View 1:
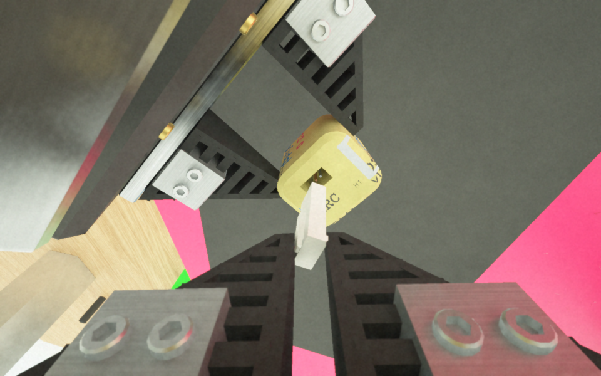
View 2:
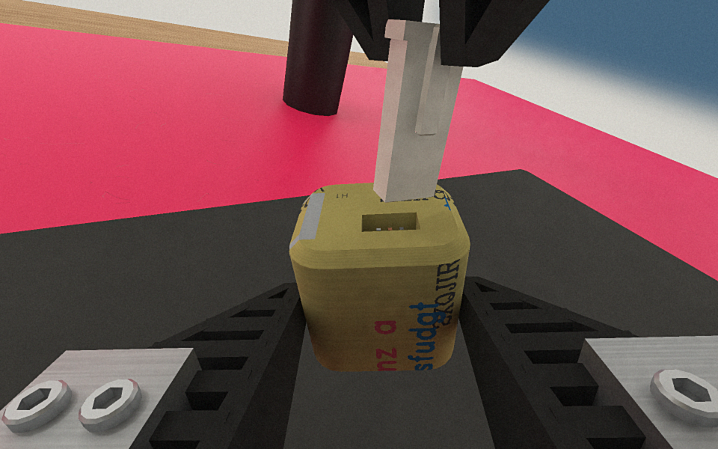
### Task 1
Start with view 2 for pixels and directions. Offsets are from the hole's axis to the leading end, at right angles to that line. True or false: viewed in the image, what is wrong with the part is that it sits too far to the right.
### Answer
True

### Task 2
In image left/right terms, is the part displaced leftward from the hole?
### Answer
No

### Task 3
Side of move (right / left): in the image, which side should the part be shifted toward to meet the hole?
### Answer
Left

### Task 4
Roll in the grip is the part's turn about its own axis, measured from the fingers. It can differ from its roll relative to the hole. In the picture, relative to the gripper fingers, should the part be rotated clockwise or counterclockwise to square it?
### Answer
It should be rotated counterclockwise.

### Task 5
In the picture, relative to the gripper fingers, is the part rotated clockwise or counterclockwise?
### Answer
It's rotated clockwise.

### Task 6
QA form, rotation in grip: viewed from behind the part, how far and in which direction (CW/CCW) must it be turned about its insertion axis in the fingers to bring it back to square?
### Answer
23° CCW

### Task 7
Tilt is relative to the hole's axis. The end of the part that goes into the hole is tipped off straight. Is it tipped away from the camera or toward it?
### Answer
toward

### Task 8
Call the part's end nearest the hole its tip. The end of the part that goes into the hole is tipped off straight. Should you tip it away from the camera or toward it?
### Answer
away

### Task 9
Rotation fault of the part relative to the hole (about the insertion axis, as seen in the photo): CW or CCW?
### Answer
CCW

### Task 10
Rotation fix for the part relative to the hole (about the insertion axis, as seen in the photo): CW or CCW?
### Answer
CW

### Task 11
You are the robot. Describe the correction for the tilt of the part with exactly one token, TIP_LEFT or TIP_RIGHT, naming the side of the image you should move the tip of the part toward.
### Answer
TIP_RIGHT

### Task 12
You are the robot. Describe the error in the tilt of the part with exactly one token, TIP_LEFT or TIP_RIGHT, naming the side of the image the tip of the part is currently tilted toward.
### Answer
TIP_LEFT

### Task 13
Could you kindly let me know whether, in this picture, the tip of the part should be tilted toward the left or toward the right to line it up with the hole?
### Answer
The tip should be tilted toward the right.

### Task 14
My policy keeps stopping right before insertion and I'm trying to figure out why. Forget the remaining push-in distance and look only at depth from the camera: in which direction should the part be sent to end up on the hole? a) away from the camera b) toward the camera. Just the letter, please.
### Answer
b

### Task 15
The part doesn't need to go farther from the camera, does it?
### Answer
No, it doesn't.

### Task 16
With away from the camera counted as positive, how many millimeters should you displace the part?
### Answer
-1.0 mm
